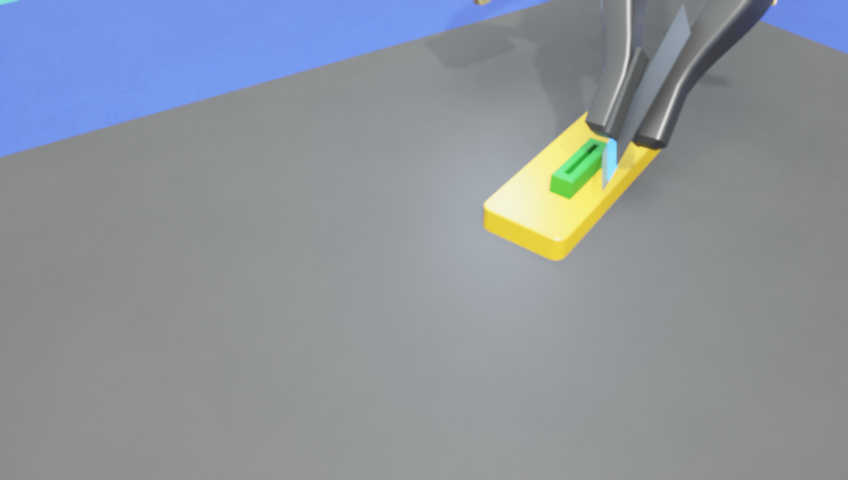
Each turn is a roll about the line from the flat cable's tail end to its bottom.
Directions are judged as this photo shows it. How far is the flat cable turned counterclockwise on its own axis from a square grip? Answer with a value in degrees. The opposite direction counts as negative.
28
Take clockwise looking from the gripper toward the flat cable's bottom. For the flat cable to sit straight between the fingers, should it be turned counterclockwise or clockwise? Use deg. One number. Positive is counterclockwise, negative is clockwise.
-28
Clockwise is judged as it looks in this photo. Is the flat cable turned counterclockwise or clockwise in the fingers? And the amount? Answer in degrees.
counterclockwise, 28°
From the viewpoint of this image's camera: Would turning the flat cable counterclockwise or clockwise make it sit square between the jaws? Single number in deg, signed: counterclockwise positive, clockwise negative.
-28
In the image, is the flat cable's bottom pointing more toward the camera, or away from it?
away
